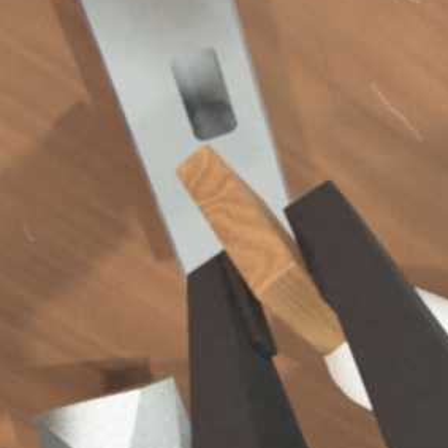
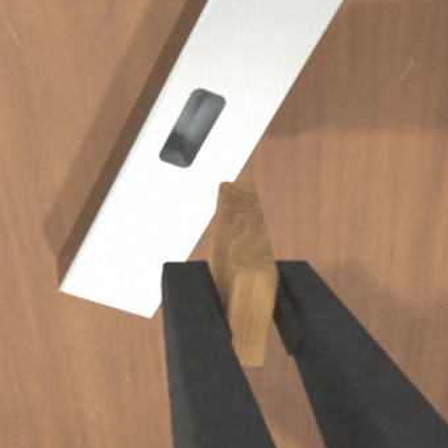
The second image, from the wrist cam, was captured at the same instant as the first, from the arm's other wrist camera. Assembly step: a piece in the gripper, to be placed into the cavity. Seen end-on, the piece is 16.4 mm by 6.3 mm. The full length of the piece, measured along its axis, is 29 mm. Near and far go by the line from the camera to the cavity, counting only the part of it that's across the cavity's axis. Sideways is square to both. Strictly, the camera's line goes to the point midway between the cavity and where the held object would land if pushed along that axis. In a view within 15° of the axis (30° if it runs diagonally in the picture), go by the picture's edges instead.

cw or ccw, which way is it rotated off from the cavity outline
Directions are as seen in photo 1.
ccw

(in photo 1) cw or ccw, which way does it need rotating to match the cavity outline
cw

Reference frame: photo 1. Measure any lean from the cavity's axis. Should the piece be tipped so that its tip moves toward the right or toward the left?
Its tip should move toward the right.

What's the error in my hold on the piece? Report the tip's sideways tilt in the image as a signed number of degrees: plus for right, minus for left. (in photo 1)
-10.3°

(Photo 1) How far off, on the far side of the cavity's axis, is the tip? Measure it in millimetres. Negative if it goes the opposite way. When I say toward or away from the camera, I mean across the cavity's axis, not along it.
-2.4
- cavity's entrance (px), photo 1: (204, 95)
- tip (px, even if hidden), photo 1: (220, 187)
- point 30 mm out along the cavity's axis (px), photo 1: (241, 194)
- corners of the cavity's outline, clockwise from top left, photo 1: (168, 60), (213, 44), (239, 129), (196, 143)
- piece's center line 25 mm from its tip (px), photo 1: (295, 291)
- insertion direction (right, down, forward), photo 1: [-0.04, -0.53, 0.85]
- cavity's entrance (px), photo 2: (191, 129)
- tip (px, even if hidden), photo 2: (231, 222)
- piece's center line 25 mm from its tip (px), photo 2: (245, 303)
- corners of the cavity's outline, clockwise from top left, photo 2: (194, 85), (230, 98), (188, 171), (154, 159)
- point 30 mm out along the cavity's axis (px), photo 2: (225, 207)
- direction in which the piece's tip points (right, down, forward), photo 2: [0.12, -0.45, 0.89]
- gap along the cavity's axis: 29.9 mm
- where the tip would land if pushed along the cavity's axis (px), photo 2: (197, 143)
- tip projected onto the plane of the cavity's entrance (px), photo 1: (186, 89)
